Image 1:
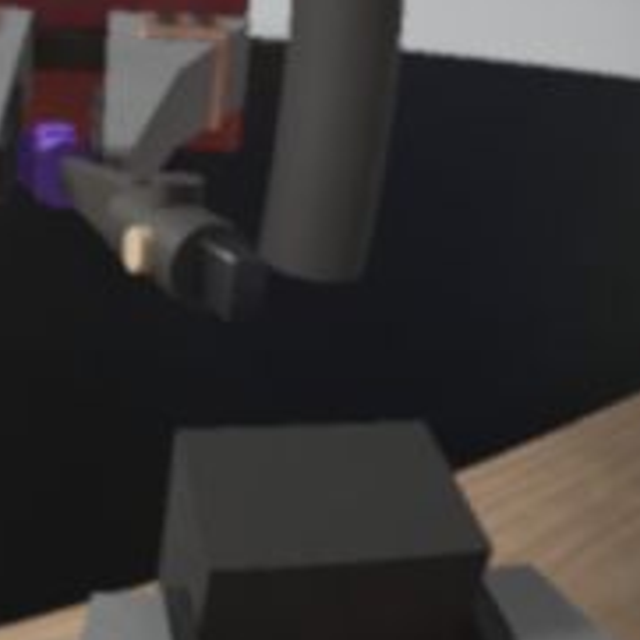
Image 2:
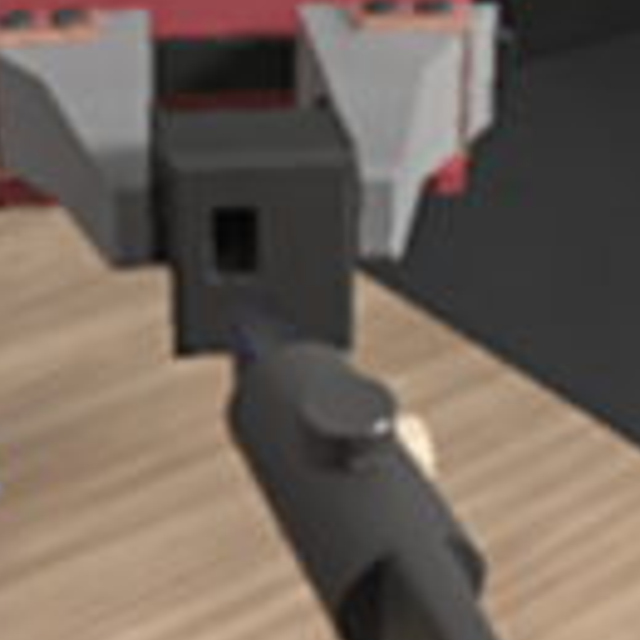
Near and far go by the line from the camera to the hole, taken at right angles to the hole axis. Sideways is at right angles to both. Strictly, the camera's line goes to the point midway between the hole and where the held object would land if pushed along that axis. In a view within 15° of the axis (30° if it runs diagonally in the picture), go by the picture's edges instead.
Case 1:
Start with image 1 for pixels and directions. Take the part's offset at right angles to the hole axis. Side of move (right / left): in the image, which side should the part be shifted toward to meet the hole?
Left

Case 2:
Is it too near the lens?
Yes

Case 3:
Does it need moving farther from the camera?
Yes.

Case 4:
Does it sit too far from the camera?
No.

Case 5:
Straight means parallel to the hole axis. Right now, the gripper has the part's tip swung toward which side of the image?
Right

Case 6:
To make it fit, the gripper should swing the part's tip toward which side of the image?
Left
